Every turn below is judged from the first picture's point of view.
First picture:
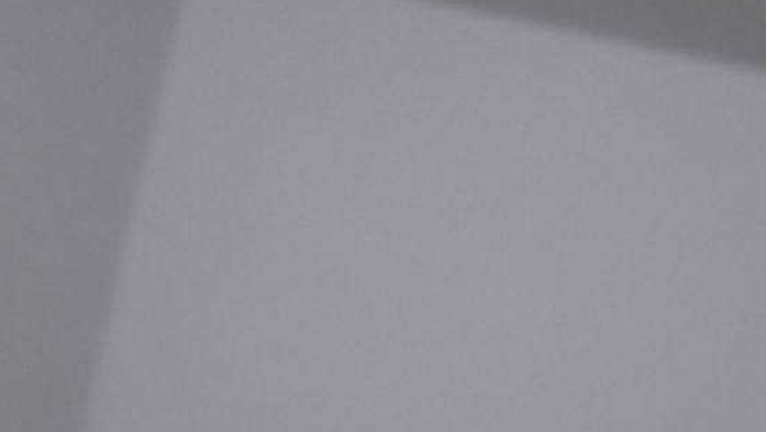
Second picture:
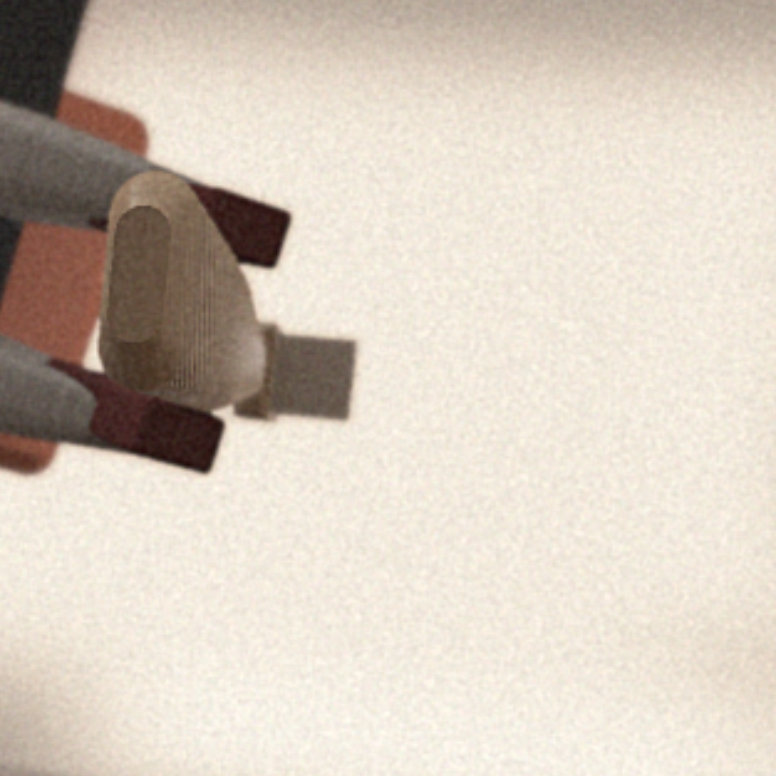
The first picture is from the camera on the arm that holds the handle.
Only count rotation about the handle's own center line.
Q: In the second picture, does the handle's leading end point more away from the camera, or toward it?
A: toward

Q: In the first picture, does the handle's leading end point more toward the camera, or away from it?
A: away

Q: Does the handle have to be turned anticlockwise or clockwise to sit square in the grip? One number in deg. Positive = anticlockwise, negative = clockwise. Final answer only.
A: +11.8
